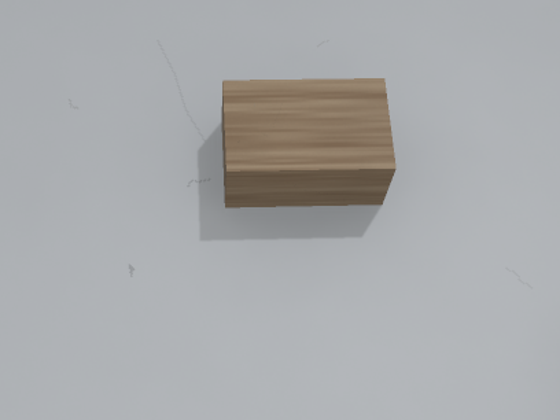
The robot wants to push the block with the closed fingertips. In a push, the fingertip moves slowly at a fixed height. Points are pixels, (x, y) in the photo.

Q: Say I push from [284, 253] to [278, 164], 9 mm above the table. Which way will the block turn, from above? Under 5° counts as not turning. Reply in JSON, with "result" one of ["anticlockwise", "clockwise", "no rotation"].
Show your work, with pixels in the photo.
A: In the photo, it goes mostly up.
The center of mass is at [303, 143].
The push's line passes left of the center of mass.
Pushing up, left of the center of mass, turns it clockwise.
Answer: {"result": "clockwise"}
